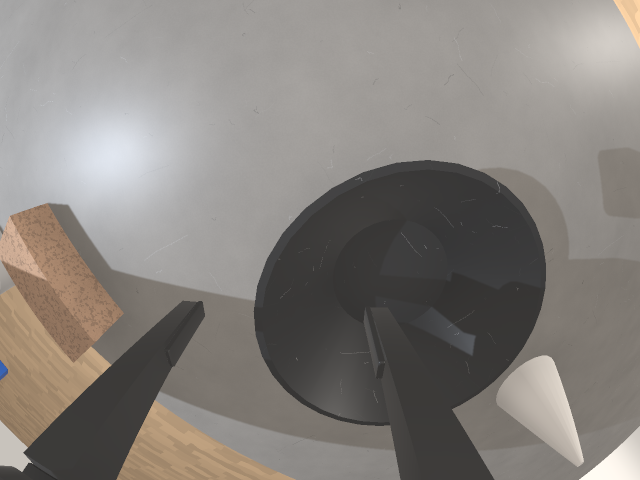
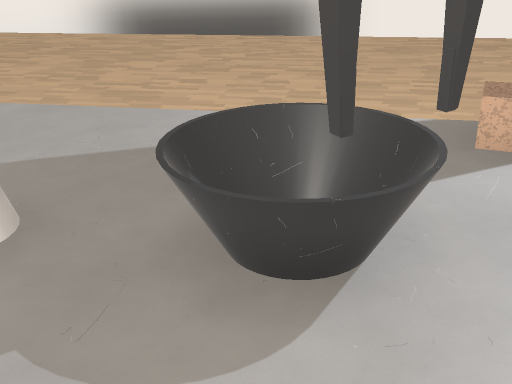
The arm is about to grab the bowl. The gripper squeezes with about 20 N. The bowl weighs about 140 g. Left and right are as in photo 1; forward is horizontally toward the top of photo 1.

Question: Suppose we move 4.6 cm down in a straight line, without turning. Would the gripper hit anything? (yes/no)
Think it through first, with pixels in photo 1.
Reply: Path of the gripper's tip: [281, 312] to [291, 268]
Height above the table: 5.7 cm to 1.2 cm
Nothing is in the way.
Answer: no
